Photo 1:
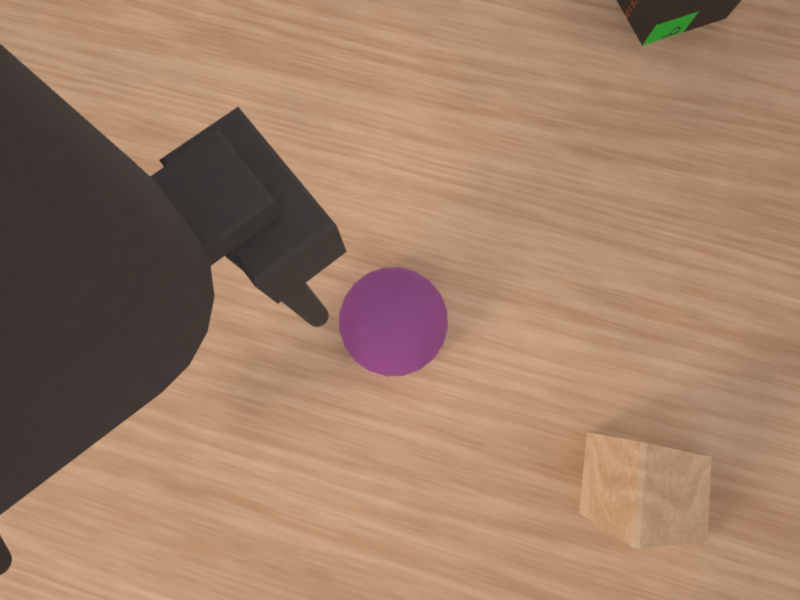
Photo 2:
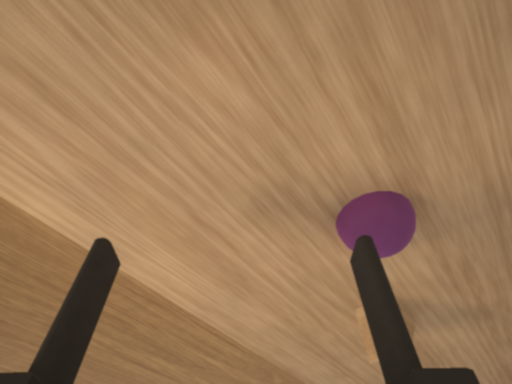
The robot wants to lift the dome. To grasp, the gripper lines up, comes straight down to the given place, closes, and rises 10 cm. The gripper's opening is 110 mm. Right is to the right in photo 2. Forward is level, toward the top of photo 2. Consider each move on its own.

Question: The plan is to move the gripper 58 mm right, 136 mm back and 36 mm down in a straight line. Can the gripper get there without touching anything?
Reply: No.

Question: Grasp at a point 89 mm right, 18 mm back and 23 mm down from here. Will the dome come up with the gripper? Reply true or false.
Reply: false

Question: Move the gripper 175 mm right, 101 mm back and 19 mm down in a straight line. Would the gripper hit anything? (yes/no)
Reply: yes
